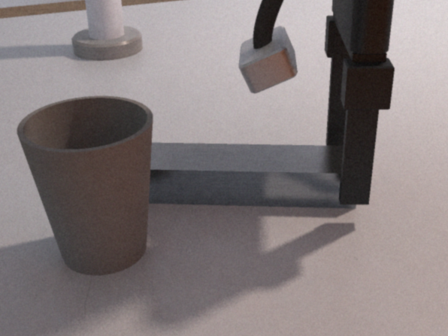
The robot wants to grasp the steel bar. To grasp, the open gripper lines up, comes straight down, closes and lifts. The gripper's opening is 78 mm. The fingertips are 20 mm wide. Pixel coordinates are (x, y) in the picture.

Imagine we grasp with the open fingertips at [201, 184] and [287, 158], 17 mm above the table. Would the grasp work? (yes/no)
no
